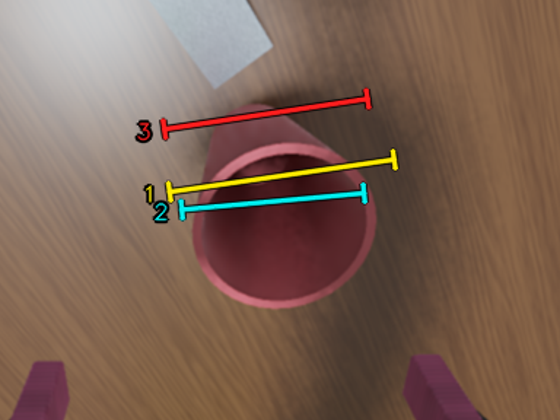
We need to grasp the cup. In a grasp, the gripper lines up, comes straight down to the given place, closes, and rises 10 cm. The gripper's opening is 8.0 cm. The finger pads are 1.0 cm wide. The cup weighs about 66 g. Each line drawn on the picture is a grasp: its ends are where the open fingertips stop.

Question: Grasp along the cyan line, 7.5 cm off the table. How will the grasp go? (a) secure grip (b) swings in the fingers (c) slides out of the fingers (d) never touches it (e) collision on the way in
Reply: a
